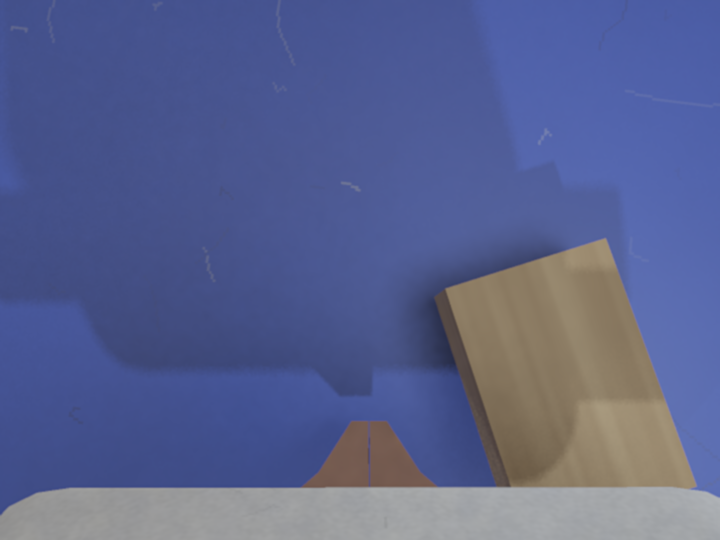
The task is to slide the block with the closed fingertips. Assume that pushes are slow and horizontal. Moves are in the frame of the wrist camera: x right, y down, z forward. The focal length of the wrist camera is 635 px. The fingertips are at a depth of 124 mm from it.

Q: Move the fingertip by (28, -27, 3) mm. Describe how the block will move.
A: It slides, and turns clockwise by about 30° (seen from above).
